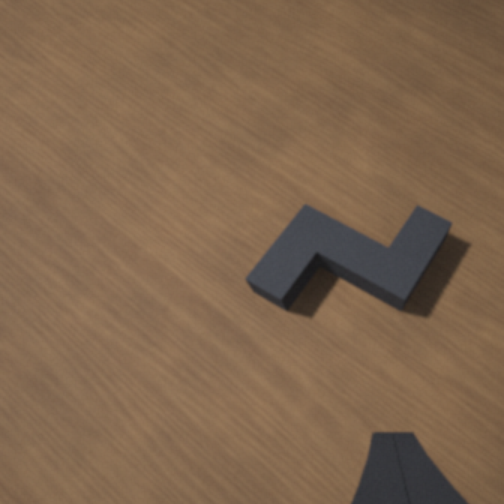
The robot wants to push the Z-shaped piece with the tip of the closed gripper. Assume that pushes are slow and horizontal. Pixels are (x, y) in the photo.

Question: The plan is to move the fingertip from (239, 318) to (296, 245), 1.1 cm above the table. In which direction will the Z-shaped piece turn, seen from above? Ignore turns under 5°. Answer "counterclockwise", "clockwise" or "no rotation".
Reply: clockwise
